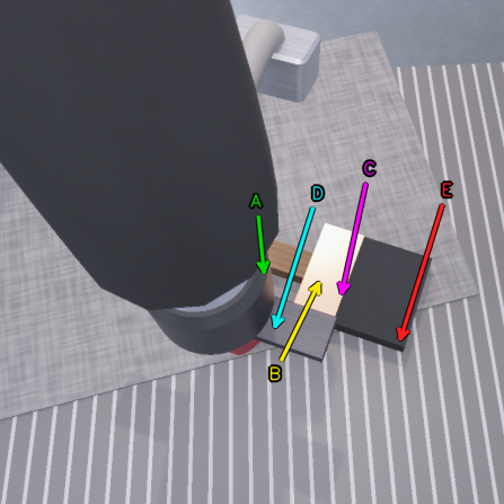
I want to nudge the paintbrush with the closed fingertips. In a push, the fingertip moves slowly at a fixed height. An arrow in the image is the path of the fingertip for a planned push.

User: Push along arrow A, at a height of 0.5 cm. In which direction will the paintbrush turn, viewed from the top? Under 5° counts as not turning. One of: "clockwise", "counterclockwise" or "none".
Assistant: counterclockwise
